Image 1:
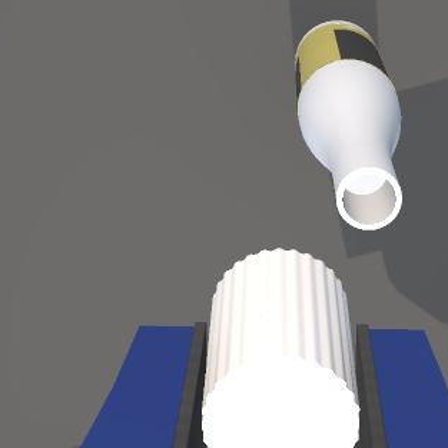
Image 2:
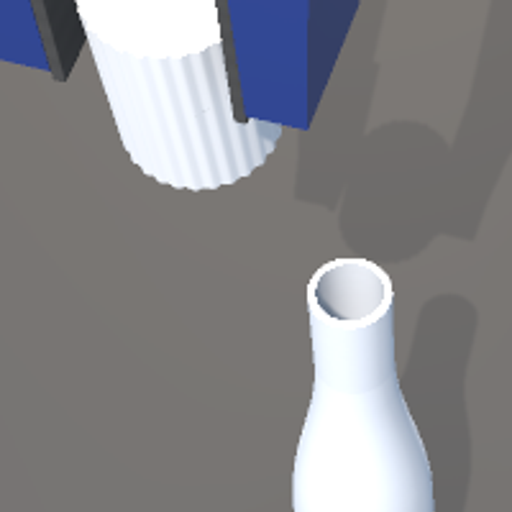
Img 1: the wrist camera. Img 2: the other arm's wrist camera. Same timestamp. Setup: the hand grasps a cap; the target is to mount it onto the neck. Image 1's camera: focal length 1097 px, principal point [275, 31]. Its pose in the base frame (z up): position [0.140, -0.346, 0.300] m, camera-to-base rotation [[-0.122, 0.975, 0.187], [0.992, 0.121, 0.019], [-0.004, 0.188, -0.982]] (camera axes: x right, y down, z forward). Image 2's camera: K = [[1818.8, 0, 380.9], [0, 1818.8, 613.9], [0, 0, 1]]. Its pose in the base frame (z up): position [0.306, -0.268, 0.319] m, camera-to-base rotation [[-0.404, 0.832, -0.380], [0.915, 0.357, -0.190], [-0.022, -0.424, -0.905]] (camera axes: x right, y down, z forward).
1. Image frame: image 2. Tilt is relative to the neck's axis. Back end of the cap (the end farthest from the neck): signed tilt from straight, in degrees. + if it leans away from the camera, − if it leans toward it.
-7°

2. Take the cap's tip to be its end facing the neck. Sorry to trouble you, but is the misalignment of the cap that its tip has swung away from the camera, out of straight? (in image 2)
Yes

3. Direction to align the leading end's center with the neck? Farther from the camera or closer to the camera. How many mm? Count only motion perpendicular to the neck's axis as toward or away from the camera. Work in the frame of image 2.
closer, 2.1 mm

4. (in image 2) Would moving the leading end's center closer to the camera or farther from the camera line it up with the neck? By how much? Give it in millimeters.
closer, 2.1 mm

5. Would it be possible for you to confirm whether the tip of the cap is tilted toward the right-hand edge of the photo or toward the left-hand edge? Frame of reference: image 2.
It is tilted toward the right-hand edge.

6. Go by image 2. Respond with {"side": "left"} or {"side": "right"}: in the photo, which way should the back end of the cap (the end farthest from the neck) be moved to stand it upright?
{"side": "right"}
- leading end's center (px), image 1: [279, 308]
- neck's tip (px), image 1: [369, 199]
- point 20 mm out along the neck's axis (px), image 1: [381, 249]
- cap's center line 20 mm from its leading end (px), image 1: [280, 410]
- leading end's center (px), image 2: [202, 117]
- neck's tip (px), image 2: [349, 291]
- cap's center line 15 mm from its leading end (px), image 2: [178, 28]
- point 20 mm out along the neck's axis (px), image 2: [342, 183]
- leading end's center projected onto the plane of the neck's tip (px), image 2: [230, 290]
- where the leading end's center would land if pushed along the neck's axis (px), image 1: [280, 221]
